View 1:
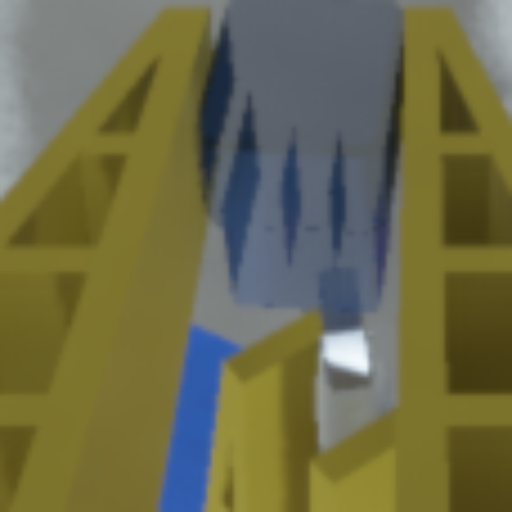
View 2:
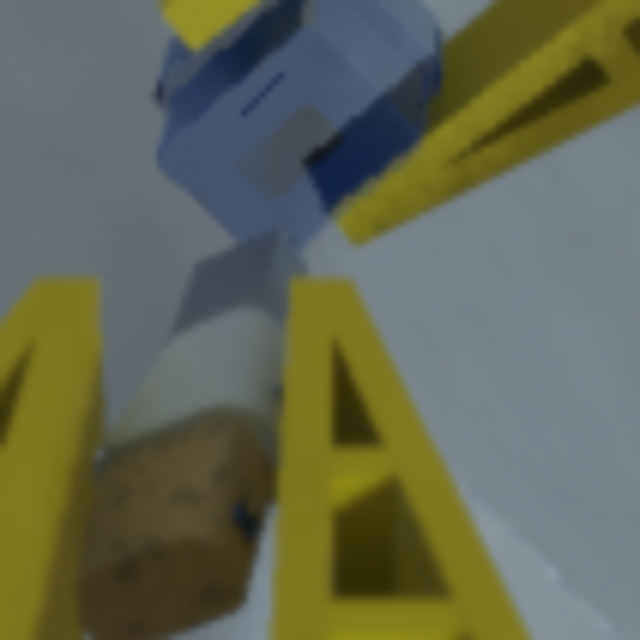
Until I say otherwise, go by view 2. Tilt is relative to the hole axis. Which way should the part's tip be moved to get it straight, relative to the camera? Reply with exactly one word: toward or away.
away
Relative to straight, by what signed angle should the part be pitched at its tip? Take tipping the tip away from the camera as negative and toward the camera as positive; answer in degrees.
-6°
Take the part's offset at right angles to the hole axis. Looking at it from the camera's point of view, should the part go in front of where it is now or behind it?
front
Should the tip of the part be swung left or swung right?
It should be swung left.
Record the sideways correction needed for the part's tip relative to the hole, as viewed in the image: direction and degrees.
Left, 4°
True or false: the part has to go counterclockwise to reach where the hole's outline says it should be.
True.
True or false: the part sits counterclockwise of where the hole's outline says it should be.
False.
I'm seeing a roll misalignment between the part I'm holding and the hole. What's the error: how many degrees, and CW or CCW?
13° CW
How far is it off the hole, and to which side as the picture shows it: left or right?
1.6 mm to the left
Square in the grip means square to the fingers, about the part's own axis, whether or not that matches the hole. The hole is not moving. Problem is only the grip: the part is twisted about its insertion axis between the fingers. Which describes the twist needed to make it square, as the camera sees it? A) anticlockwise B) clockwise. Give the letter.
B
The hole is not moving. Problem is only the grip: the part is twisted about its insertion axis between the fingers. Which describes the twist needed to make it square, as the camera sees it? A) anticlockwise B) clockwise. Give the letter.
B
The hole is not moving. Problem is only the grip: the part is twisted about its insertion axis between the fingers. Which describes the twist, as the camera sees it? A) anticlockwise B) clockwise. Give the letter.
A
